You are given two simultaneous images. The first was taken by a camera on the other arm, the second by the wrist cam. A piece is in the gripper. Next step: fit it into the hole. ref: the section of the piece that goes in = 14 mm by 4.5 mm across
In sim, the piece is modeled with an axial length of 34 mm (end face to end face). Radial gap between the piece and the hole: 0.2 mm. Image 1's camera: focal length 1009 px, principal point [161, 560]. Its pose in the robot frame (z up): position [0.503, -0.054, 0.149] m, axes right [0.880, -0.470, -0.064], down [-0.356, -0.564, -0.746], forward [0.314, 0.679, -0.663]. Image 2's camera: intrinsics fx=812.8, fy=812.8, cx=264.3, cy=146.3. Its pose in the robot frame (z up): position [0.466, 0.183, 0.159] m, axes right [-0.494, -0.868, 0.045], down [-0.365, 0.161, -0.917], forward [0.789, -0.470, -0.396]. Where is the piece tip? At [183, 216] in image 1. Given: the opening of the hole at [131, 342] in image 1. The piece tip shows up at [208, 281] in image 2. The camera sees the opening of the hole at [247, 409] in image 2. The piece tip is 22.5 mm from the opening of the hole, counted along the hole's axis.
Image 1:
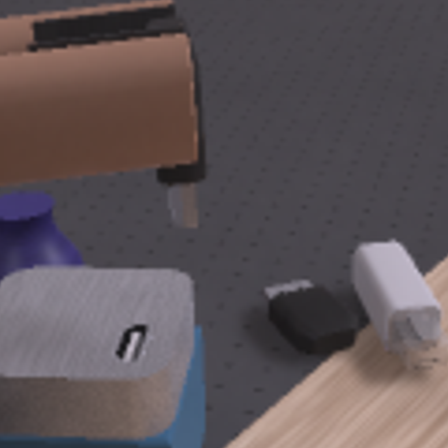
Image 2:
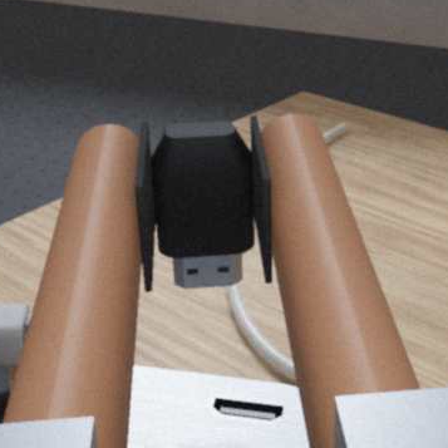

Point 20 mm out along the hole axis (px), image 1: [122, 251]
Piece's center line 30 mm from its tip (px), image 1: [169, 51]
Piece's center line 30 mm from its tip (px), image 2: [201, 150]
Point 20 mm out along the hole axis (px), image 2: [251, 328]
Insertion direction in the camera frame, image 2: [-0.04, 0.92, 0.40]
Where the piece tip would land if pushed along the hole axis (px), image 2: [206, 370]
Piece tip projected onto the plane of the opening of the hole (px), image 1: [189, 318]

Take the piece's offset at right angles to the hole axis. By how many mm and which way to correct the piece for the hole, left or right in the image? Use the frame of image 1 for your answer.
12 mm left

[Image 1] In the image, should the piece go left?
Yes

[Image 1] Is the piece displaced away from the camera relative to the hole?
Yes

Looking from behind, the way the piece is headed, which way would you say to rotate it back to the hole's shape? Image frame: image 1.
Clockwise.

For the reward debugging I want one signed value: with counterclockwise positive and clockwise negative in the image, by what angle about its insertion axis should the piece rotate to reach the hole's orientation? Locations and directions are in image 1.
-13°

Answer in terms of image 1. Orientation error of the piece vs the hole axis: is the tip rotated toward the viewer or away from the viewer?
Toward

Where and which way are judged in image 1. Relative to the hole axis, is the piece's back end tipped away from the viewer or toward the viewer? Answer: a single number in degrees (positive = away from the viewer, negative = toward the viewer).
4

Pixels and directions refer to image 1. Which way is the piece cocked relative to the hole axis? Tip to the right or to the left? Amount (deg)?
Right, 2 deg

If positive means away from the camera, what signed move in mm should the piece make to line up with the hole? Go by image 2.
-12 mm

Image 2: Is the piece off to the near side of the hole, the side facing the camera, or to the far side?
far

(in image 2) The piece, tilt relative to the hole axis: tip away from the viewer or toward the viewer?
Away

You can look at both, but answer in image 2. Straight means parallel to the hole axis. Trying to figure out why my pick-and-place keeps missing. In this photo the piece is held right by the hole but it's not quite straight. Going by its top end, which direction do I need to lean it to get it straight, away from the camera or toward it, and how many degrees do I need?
Away from the camera, 2°
